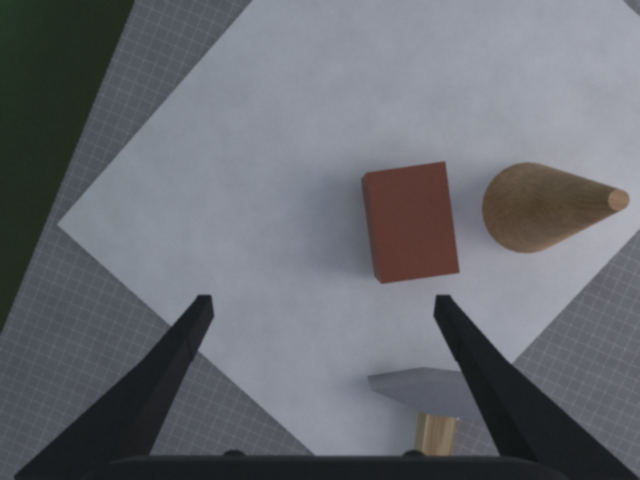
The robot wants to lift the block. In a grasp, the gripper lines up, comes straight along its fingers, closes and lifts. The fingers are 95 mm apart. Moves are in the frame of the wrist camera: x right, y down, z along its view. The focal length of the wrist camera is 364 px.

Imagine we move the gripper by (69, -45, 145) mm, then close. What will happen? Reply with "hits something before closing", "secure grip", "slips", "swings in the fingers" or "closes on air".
secure grip

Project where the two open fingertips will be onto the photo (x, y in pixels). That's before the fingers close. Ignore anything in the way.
(347, 220) and (461, 220)
